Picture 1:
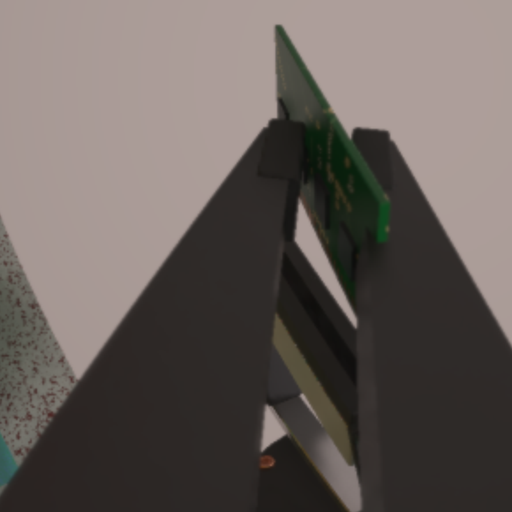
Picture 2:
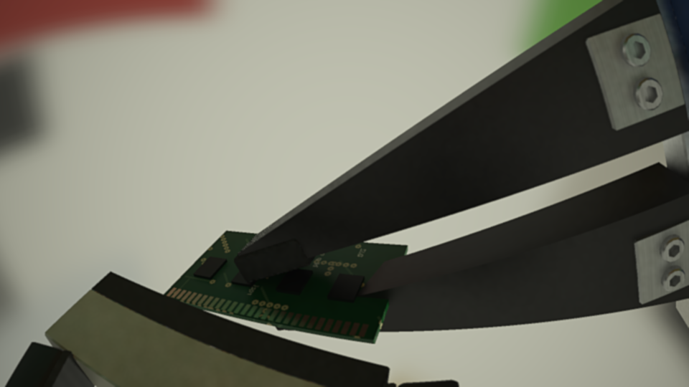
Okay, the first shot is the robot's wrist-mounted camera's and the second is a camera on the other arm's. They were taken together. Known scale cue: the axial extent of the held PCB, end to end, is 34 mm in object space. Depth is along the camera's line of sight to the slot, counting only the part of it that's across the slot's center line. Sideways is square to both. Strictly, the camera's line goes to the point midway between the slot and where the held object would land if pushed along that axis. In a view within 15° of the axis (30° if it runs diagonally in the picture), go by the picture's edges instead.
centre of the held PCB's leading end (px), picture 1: [320, 235]
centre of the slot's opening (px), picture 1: [294, 279]
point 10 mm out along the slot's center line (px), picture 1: [292, 247]
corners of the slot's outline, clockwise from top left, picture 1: [235, 196], [247, 192], [375, 384], [359, 391]
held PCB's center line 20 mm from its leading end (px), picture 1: [319, 159]
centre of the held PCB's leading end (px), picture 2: [250, 319]
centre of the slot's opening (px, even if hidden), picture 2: [224, 332]
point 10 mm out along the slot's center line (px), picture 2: [247, 301]
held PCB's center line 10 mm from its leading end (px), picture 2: [269, 292]
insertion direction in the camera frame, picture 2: [-0.32, 0.47, -0.82]
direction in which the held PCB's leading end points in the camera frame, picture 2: [-0.32, 0.47, -0.82]
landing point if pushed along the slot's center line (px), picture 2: [228, 350]
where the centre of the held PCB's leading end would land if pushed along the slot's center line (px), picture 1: [320, 268]
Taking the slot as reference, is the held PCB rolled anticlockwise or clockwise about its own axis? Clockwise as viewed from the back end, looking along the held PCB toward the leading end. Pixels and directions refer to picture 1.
clockwise
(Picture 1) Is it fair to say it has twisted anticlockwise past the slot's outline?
No
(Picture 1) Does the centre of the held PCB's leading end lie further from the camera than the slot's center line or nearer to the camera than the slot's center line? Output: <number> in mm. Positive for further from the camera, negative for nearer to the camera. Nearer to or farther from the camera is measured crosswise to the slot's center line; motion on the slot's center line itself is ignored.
+3.3
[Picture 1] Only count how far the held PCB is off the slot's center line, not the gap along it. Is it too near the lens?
No
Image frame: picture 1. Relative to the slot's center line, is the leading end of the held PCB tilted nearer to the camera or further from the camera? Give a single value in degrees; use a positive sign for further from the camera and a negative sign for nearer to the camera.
0
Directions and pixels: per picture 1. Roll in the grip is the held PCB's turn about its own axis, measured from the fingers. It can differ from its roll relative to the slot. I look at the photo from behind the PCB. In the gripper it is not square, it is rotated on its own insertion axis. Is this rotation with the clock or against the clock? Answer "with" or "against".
against
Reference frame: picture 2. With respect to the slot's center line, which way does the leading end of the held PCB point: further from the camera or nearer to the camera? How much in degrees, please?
0°
